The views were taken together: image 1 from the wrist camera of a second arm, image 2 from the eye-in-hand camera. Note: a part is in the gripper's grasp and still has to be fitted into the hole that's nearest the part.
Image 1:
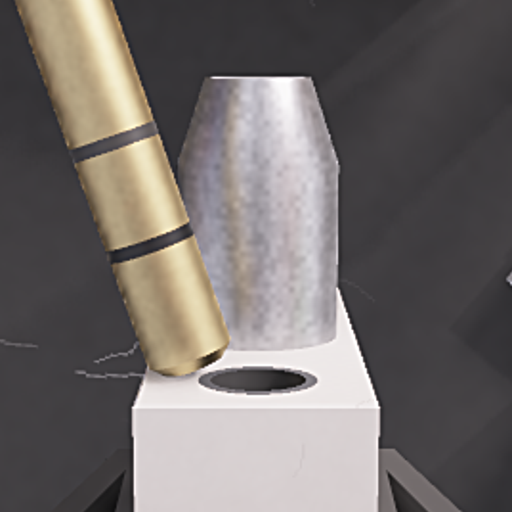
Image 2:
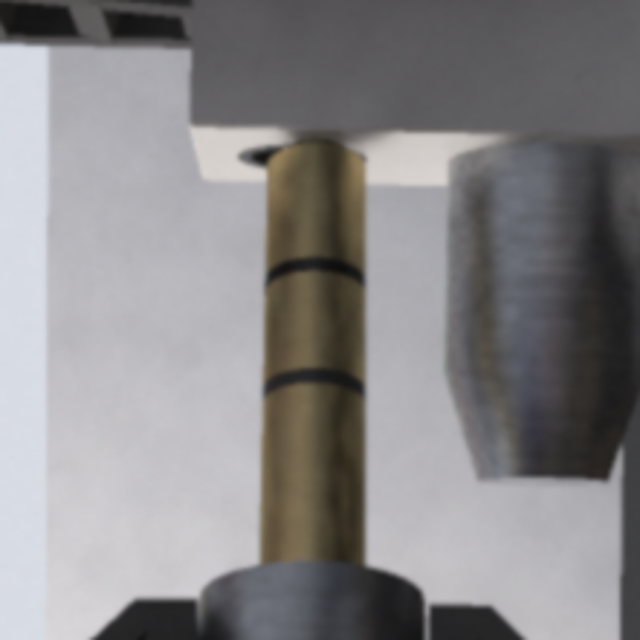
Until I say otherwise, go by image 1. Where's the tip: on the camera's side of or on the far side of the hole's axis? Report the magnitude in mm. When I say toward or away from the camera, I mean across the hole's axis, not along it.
Far side, 1 mm
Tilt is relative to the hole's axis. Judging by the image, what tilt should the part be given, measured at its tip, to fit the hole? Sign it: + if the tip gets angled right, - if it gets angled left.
-19.0°
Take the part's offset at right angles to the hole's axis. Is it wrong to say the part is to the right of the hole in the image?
Yes
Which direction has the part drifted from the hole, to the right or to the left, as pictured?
It has drifted to the left.
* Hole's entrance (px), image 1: (258, 380)
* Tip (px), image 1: (193, 365)
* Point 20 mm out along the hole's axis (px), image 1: (258, 98)
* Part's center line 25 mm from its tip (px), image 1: (74, 32)
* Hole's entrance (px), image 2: (302, 158)
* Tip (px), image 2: (316, 156)
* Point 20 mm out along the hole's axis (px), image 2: (295, 459)
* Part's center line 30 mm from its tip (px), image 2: (312, 600)
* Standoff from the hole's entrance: 1 mm
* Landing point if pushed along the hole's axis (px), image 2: (317, 143)
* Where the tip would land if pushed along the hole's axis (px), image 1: (194, 377)
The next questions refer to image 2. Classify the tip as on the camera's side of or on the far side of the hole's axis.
Camera's side
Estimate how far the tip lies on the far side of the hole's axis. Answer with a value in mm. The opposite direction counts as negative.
-5
